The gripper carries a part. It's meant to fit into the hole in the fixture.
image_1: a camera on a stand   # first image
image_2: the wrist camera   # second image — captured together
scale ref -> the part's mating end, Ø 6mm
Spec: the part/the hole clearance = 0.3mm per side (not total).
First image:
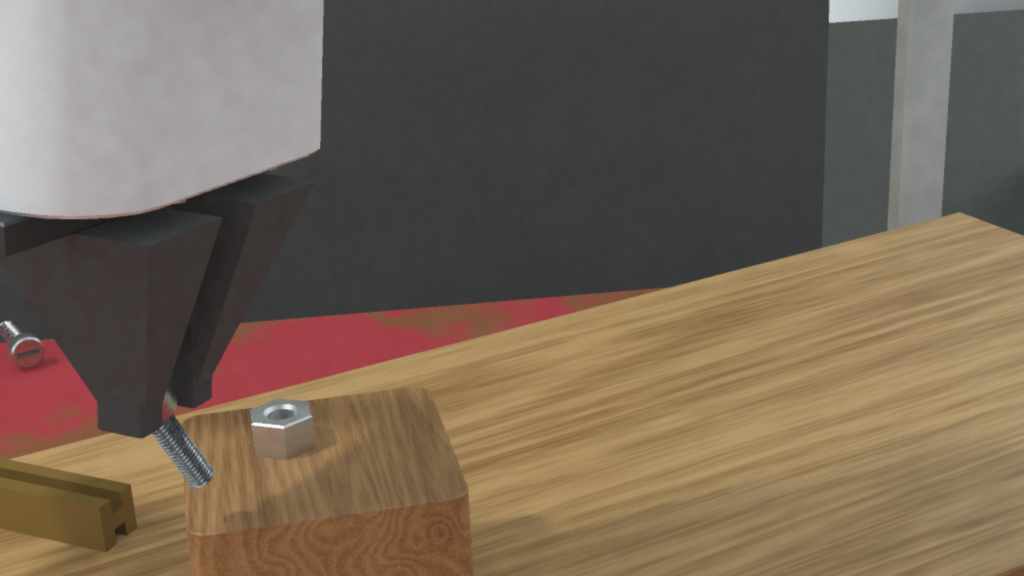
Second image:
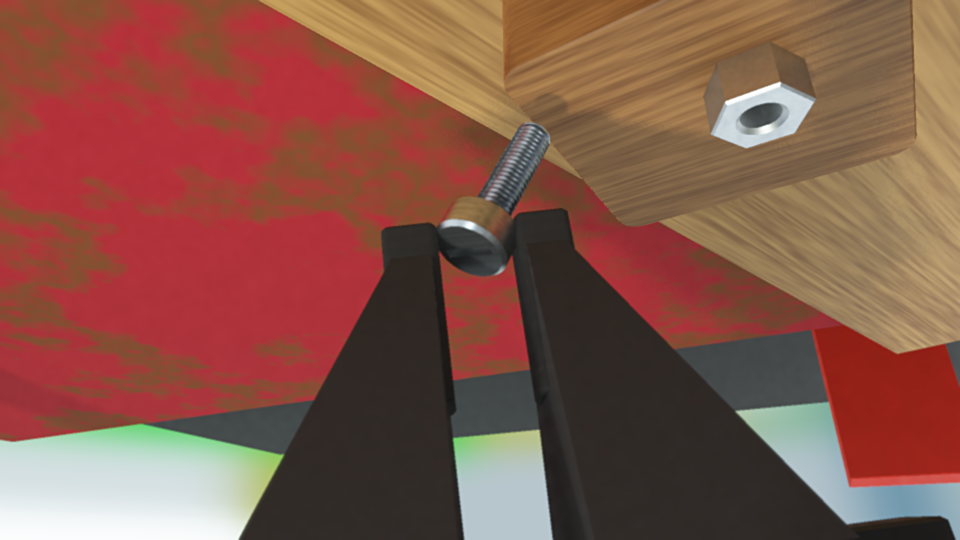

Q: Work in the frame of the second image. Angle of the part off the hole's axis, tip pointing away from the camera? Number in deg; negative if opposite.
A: +19

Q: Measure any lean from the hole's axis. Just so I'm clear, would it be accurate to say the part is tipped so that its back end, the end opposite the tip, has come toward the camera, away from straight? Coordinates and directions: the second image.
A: Yes

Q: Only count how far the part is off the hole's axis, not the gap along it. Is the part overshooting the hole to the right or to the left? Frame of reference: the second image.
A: left

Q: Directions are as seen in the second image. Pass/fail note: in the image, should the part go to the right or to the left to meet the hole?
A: To the right

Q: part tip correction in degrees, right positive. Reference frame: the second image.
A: -18

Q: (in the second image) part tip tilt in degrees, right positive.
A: 18

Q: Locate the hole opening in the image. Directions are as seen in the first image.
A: [280, 411]

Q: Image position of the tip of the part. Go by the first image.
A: [202, 478]

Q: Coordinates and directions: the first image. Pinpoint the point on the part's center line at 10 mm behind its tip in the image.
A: [180, 447]

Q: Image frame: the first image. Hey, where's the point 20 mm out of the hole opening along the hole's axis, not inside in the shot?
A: [272, 334]

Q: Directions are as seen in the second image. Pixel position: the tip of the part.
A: [534, 135]

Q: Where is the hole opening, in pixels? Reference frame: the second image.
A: [761, 119]

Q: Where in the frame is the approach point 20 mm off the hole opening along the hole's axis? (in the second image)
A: [787, 224]

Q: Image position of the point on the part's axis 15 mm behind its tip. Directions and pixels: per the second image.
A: [500, 195]

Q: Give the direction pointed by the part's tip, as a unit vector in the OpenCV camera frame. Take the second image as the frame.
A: [0.40, -0.73, 0.55]

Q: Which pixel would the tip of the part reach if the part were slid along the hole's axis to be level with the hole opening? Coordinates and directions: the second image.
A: [533, 125]

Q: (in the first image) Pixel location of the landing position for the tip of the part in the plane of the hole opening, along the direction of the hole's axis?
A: [203, 487]
